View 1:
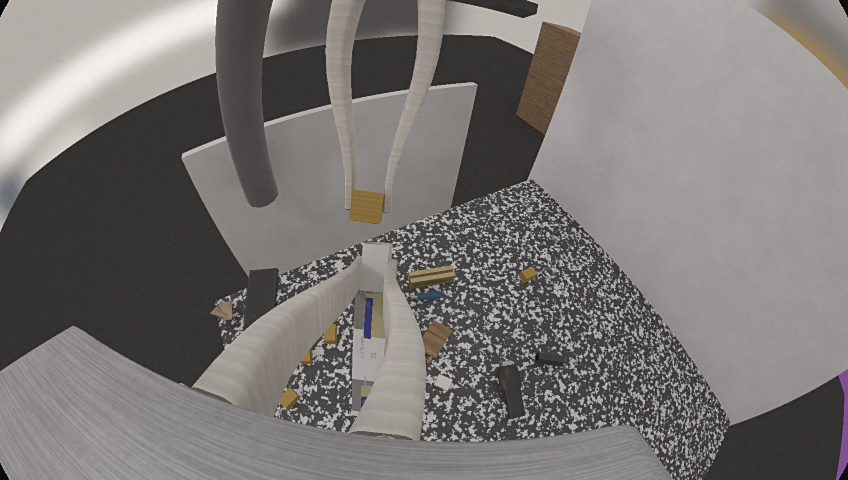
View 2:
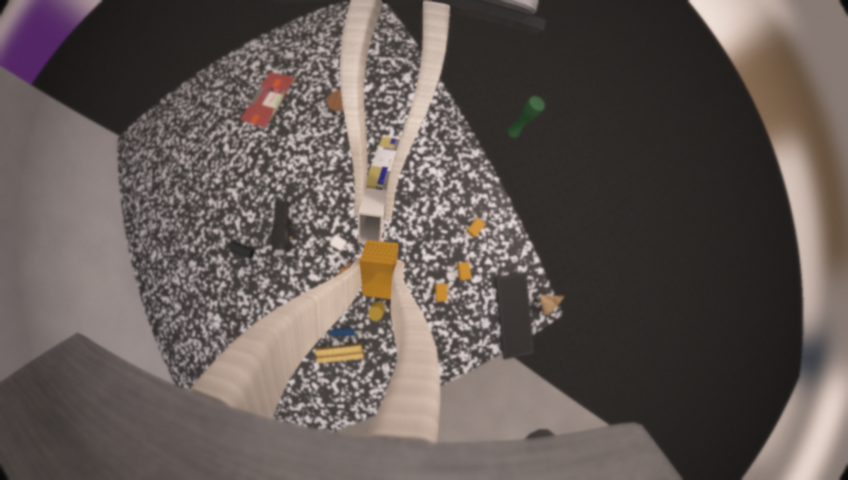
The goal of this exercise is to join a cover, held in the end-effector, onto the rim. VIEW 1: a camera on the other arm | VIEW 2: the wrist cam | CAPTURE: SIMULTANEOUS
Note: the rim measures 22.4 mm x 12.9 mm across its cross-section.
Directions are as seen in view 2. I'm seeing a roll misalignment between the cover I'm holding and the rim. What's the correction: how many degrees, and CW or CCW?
5.1° CW
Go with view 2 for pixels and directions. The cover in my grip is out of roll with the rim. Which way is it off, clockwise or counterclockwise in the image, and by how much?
Counterclockwise, by 5.1°.
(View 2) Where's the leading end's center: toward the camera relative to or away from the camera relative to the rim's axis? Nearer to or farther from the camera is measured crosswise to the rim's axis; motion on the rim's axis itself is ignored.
away
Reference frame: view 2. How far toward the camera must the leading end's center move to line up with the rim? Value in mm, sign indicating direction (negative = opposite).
9
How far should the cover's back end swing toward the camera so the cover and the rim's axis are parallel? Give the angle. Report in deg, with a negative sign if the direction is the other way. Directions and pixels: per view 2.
-3.7
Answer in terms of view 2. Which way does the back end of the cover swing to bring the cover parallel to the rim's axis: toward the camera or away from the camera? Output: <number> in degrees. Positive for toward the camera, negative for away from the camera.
-3.7
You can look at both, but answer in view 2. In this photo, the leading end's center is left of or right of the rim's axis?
right
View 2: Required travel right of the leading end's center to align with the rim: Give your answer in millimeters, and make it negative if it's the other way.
-11
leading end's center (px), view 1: x=366, y=220
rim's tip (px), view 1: x=378, y=243
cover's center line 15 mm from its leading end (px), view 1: x=369, y=194
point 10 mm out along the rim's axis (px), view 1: x=380, y=224
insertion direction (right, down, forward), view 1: [-0.10, 0.99, 0.04]
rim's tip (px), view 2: x=369, y=229
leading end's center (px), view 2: x=382, y=259
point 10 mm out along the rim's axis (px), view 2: x=366, y=242
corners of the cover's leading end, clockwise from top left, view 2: x=366, y=239, x=398, y=242, x=397, y=277, x=369, y=274
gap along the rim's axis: 11 mm
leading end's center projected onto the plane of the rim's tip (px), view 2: x=385, y=245
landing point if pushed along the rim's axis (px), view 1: x=364, y=240
